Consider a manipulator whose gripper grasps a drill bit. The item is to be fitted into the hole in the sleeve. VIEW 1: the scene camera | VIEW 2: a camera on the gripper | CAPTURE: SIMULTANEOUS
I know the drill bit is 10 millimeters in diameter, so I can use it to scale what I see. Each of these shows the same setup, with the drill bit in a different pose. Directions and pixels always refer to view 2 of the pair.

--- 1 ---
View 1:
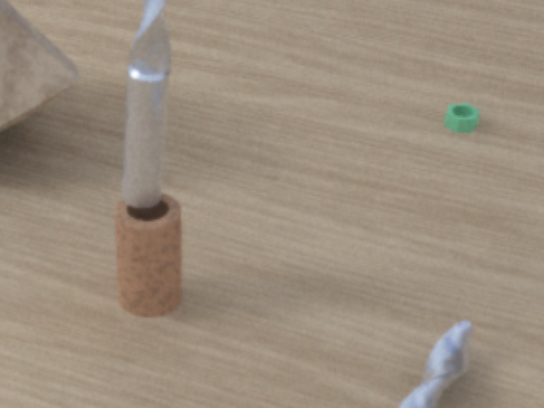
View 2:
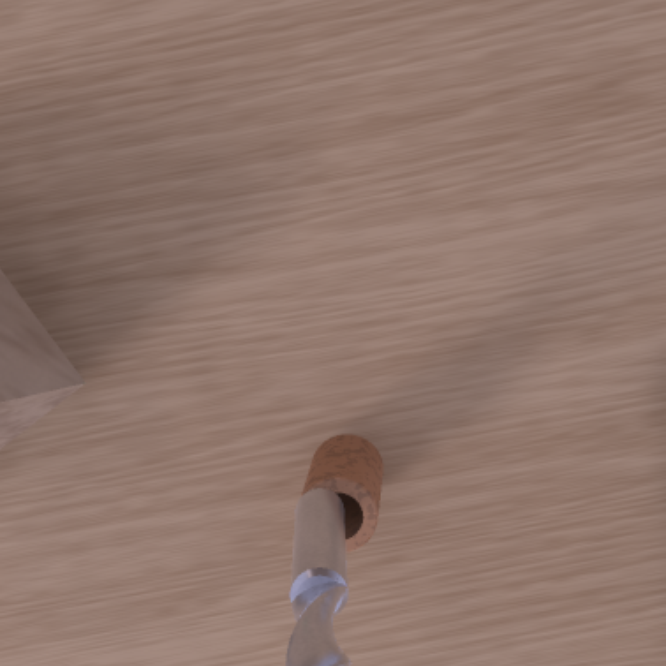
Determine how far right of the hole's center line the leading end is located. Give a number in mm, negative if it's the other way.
-4

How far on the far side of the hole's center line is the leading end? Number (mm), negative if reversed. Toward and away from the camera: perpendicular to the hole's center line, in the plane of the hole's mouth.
-1

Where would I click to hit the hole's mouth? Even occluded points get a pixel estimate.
(337, 516)

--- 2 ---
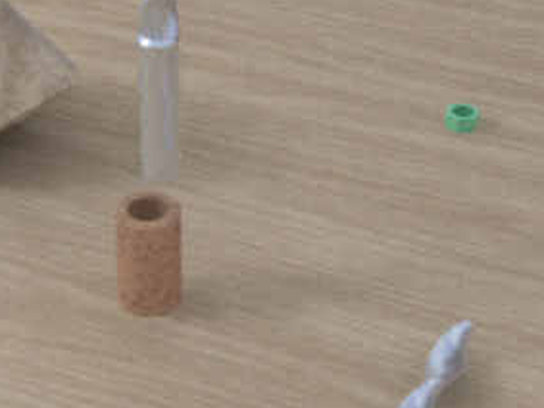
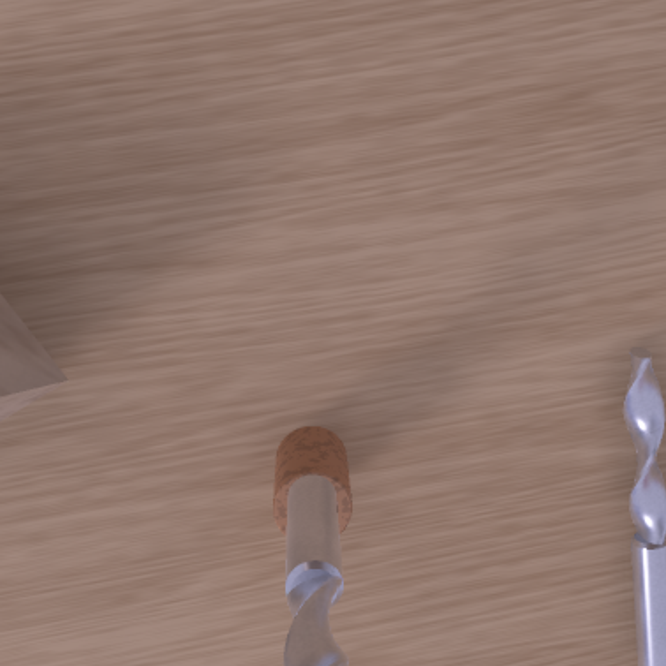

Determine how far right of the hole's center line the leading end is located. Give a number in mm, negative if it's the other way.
0

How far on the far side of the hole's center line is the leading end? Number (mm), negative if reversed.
-6

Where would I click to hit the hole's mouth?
(312, 509)
